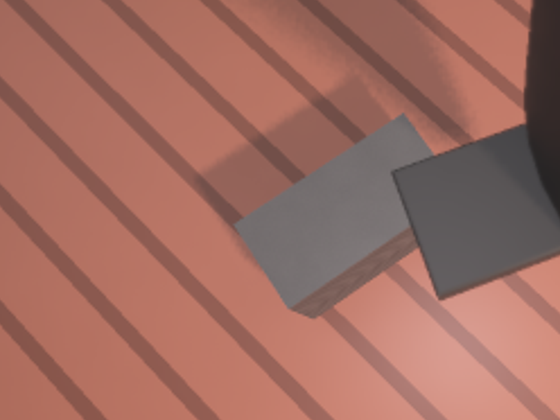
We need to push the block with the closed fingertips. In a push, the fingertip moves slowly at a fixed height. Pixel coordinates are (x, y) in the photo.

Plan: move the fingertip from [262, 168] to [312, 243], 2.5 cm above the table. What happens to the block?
It slides, and turns counterclockwise by about 30° (seen from above).
